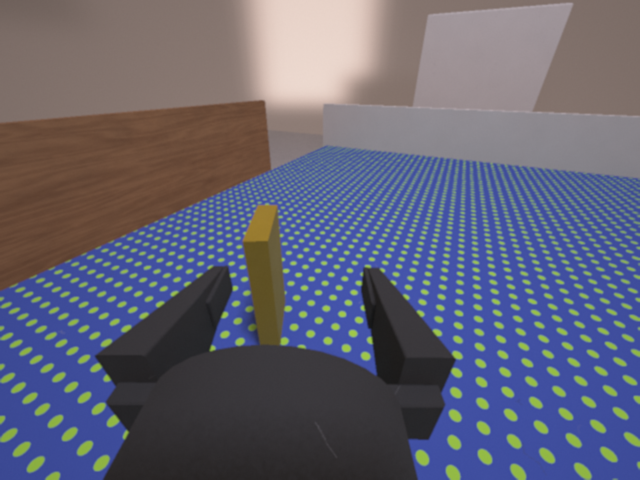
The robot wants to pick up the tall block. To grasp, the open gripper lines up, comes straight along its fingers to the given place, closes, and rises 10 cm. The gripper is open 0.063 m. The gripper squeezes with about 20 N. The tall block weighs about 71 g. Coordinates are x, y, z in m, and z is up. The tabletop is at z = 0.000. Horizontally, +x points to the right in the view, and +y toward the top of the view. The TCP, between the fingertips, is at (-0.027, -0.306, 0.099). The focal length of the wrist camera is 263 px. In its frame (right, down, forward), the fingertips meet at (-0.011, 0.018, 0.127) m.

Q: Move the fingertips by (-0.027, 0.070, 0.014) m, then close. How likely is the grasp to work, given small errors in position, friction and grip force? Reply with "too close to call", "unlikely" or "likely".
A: too close to call

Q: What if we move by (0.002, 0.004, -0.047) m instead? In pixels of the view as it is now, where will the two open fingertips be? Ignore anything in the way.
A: (249, 336) and (357, 336)

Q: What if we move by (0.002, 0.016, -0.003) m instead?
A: (245, 263) and (361, 264)

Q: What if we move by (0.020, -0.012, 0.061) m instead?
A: (249, 153) and (445, 154)
